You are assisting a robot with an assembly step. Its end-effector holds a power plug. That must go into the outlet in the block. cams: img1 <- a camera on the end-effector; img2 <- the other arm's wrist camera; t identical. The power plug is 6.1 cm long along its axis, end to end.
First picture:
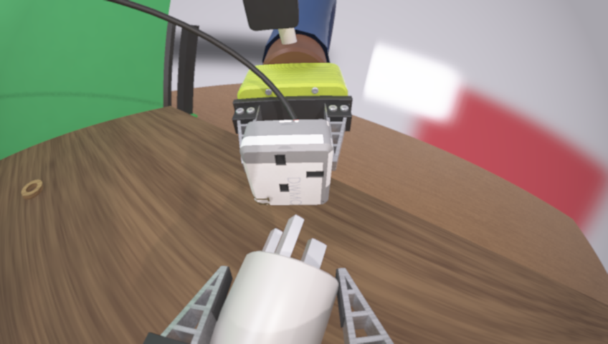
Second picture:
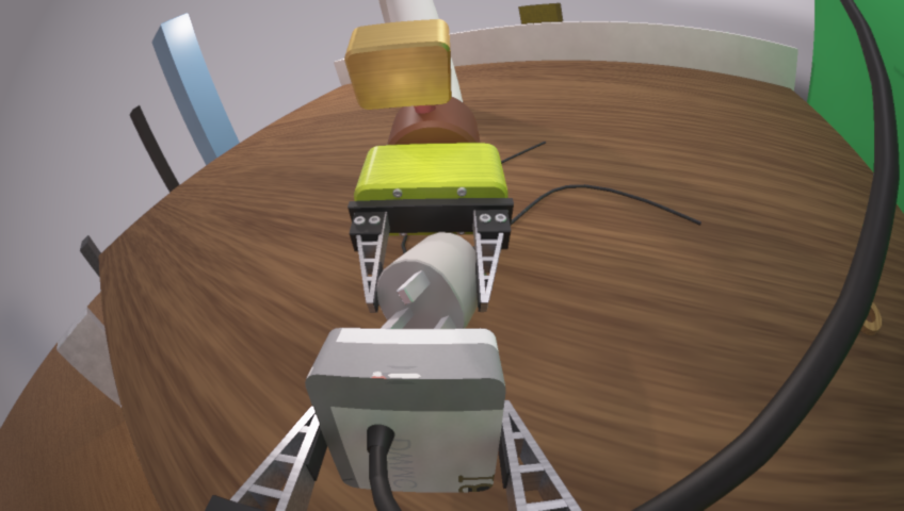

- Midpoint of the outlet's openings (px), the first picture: (300, 174)
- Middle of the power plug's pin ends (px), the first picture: (304, 234)
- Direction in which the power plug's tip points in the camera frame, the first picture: [0.32, -0.73, 0.61]
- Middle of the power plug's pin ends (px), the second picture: (400, 328)
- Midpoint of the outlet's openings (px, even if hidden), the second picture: (391, 377)
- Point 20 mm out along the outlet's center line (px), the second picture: (399, 339)
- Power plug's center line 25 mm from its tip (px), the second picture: (424, 301)
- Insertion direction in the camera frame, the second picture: [0.00, 0.35, -0.94]
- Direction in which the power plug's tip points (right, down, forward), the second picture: [-0.31, 0.30, -0.90]
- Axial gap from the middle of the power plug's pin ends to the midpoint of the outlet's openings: 32.6 mm
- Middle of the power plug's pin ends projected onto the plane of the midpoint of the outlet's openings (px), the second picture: (388, 386)
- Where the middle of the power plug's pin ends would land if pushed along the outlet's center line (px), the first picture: (303, 179)

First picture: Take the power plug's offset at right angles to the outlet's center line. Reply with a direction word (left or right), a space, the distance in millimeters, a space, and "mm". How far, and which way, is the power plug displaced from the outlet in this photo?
right 1.7 mm

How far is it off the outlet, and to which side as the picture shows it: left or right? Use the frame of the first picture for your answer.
1.7 mm to the right

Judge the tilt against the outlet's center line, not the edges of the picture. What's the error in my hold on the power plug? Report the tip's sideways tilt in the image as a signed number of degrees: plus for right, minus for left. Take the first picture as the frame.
18°

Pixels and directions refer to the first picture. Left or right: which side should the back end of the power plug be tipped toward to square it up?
Right

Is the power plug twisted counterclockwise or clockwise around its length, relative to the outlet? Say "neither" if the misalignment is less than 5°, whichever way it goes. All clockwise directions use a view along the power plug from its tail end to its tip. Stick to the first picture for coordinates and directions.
Clockwise

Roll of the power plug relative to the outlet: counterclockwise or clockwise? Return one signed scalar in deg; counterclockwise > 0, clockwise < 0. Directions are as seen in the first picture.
-30

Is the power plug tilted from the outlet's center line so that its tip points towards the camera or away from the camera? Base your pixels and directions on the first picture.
Towards

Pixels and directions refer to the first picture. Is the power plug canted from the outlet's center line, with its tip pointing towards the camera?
Yes

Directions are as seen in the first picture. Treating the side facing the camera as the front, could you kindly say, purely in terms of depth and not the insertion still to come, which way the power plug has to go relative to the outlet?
Toward the front

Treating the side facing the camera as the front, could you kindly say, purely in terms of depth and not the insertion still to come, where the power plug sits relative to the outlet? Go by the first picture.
Behind it

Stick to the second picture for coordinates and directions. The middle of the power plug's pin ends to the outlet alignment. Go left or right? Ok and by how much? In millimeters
0.6 mm right
